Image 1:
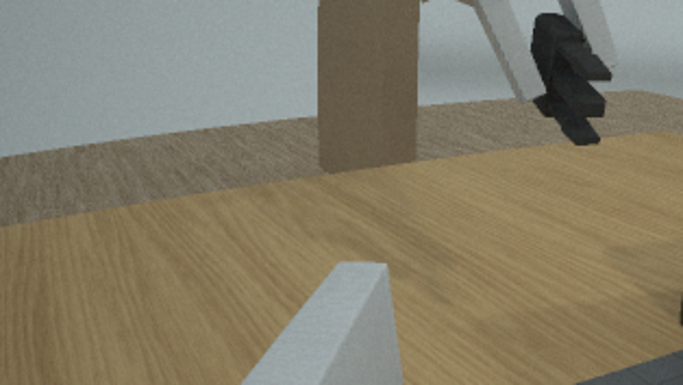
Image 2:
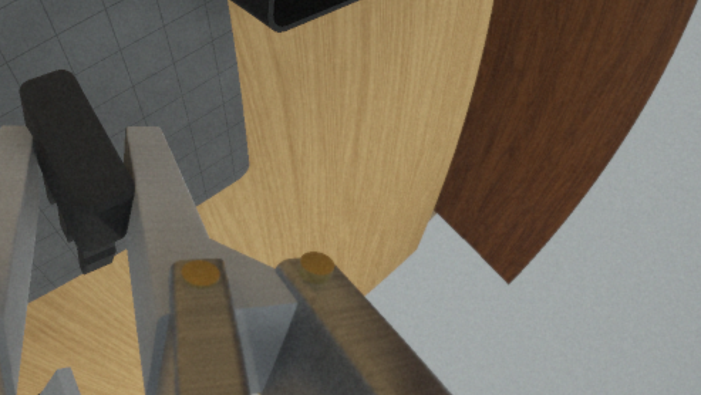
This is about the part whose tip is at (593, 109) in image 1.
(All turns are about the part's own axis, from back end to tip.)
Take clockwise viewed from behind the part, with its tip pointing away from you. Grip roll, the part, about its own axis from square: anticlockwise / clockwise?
Anticlockwise
